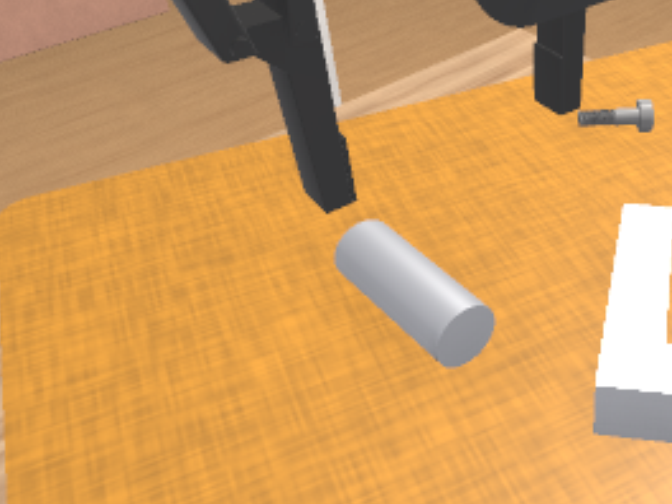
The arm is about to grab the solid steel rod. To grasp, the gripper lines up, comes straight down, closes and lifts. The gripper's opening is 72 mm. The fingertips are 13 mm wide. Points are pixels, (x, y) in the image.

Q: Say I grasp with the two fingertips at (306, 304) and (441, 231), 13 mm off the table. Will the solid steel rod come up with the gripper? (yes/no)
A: yes
